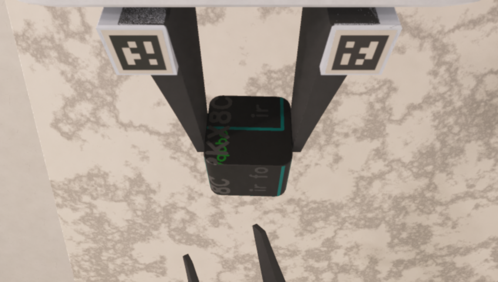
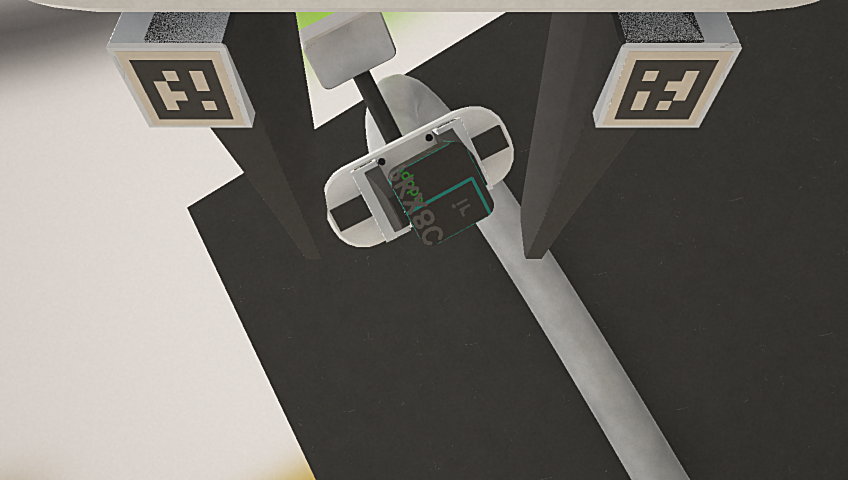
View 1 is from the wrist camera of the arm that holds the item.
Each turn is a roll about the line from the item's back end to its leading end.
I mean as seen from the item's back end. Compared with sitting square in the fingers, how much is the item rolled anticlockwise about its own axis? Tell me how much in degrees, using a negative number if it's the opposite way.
-2
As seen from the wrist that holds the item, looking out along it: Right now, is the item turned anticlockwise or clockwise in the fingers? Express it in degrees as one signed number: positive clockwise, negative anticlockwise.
+2
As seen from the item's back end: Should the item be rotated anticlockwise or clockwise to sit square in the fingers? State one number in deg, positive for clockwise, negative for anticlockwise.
-2
